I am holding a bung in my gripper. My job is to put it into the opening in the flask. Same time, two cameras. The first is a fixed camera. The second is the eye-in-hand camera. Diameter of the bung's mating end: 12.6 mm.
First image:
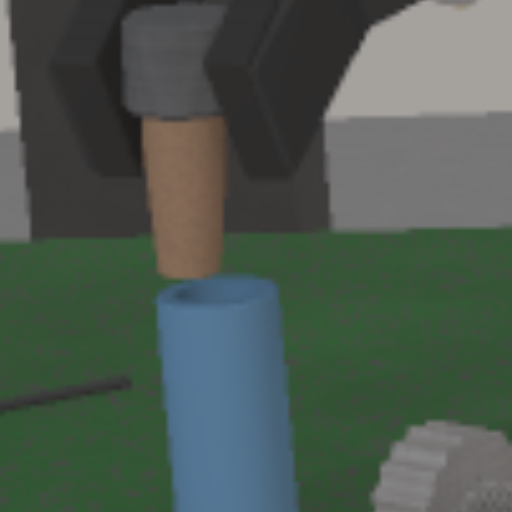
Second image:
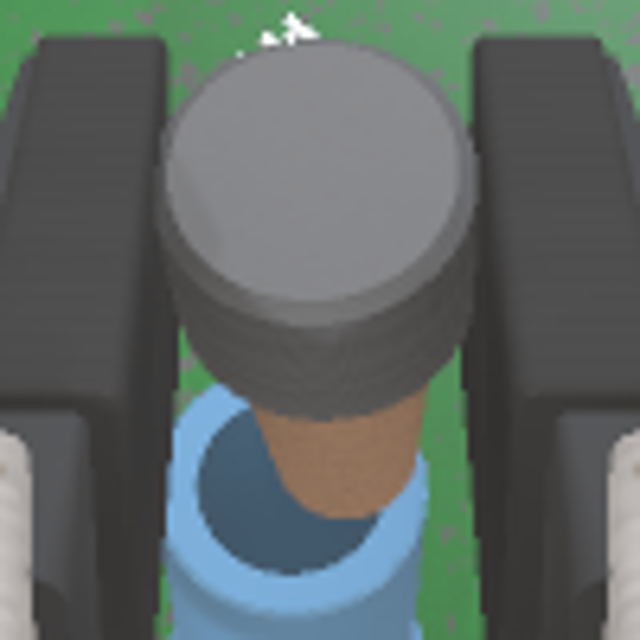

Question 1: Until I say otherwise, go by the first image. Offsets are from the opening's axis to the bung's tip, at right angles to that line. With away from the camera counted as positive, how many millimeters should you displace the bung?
-0.9 mm
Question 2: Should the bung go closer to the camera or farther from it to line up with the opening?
Closer
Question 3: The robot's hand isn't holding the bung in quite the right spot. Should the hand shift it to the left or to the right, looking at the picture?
It should shift it to the right.
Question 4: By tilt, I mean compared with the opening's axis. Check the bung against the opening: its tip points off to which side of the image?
Left
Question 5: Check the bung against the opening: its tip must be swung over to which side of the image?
Right
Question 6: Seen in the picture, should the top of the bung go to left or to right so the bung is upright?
left
